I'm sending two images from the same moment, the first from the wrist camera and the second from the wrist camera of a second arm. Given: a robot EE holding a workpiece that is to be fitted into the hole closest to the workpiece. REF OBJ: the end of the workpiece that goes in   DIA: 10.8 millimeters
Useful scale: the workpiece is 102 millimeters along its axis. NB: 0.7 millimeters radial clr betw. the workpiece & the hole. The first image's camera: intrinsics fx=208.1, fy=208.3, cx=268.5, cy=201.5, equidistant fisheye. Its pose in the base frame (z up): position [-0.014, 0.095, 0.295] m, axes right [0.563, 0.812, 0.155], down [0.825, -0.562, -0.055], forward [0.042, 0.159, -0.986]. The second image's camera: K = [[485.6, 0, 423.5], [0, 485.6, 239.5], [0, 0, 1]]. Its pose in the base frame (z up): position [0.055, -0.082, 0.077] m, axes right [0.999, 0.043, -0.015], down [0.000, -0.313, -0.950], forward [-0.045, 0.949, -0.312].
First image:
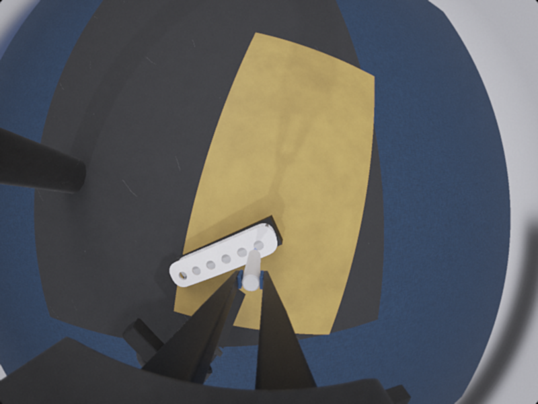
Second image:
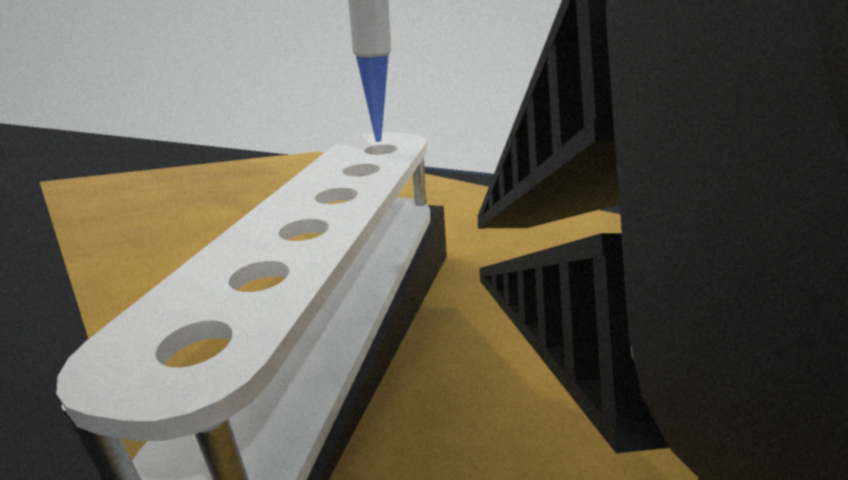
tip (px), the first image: [255, 248]
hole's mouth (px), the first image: [258, 245]
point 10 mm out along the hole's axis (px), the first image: [258, 247]
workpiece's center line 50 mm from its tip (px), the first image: [253, 261]
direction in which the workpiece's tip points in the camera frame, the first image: [-0.03, -0.02, 1.00]
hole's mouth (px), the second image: [380, 149]
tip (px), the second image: [378, 141]
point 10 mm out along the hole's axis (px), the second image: [378, 121]
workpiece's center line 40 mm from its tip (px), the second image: [369, 15]
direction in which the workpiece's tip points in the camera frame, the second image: [0.03, 0.90, 0.44]
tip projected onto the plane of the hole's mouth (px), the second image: [379, 153]
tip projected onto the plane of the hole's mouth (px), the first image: [255, 247]
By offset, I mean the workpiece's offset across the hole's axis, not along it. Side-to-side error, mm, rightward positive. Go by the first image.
-4 mm
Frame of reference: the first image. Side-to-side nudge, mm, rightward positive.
4 mm
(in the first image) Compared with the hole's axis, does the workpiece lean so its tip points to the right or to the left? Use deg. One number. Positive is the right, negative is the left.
-2
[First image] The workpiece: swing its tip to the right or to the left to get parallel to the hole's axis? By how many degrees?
right, 2 degrees
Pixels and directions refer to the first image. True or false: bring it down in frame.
False
